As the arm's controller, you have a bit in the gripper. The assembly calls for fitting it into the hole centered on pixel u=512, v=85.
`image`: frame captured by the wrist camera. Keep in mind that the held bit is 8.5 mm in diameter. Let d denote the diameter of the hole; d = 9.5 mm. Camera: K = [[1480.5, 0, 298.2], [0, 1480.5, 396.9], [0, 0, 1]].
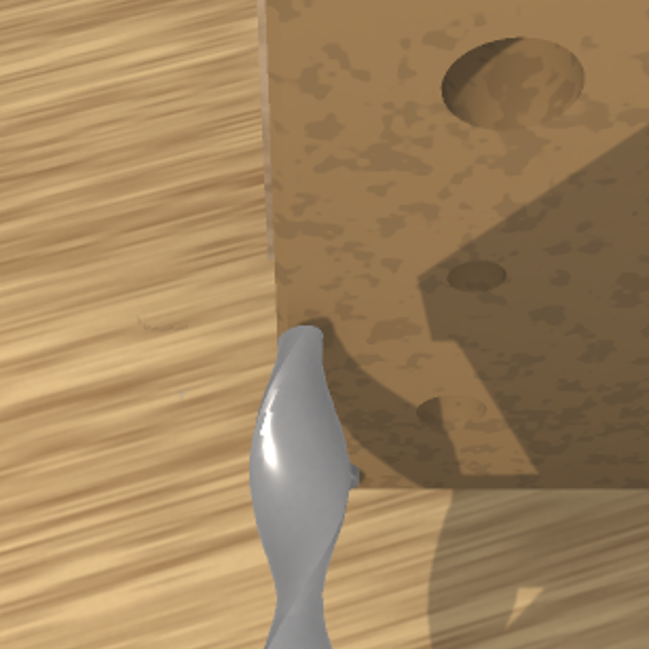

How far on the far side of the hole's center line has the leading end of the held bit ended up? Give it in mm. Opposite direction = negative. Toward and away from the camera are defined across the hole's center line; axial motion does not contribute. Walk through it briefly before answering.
Leading end at (300, 340), hole at (512, 85)
Gap along the axis ≈ 1.1 mm
Pushed straight in, it lands at (300, 329)
Its miss has a component of 230.2 px away from the camera
Scale that way ≈ 7.53 px/mm
Offset = 230.2 / 7.53 = 30.6 mm
So: 30.6
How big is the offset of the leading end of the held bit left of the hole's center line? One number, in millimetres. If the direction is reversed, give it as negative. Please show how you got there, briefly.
Leading end at (300, 340), hole at (512, 85)
Gap along the axis ≈ 1.1 mm
Pushed straight in, it lands at (300, 329)
Its miss has a component of 217.6 px left
Scale that way ≈ 13.22 px/mm
Offset = 217.6 / 13.22 = 16.5 mm
So: 16.5
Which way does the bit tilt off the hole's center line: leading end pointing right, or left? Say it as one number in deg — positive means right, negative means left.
1
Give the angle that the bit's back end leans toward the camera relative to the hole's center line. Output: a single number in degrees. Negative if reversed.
-13
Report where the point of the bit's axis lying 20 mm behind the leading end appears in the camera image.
(299, 574)
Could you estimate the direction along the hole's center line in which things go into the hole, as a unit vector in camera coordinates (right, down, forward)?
[0.00, -0.88, 0.47]
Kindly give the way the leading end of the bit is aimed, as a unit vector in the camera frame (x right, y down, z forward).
[0.00, -0.97, 0.26]
